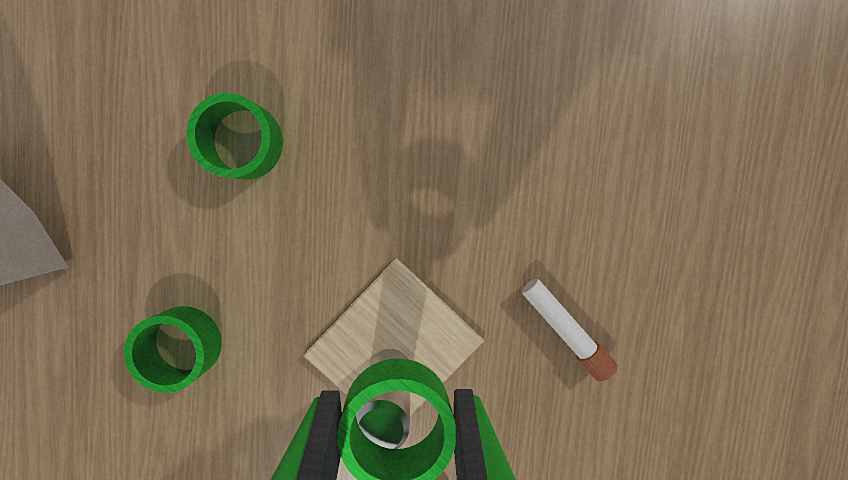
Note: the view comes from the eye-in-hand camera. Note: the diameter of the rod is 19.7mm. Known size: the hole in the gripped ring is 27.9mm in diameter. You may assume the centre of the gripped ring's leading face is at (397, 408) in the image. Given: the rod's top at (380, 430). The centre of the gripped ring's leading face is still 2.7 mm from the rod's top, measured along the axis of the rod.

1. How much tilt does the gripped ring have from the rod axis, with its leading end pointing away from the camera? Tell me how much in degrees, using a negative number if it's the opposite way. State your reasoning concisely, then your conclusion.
If it were straight, the gripped ring would be seen about 28° from end-on
It's seen about 27° from end-on
Its back end leans 28 - 27 = 1° nearer to the camera, so its leading end points further from the camera
=> 1

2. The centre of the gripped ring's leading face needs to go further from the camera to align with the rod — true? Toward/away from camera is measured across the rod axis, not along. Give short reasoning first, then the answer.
Leading end at (397, 408), rod at (380, 430)
Gap along the axis ≈ 2.7 mm
Pushed straight on, it lands at (397, 404)
Its miss has a component of 27.3 px nearer to the camera
Scale that way ≈ 2.8 px/mm
Offset = 27.3 / 2.8 = 9.8 mm
=> yes
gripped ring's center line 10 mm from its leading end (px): (397, 424)
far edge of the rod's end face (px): (377, 451)
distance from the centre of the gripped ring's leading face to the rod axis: 10.8 mm
